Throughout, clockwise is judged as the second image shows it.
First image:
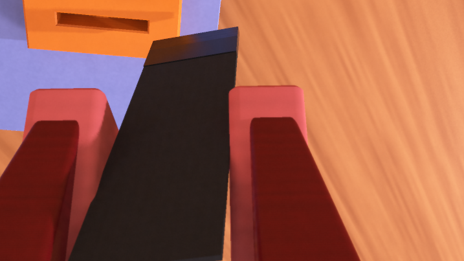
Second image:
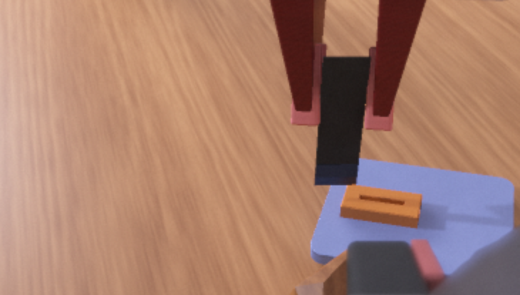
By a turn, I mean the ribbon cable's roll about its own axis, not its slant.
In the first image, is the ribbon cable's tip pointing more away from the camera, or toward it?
Away
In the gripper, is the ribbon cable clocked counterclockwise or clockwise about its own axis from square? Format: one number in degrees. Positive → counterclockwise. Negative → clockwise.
11
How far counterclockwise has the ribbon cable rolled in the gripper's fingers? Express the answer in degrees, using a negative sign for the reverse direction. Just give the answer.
11
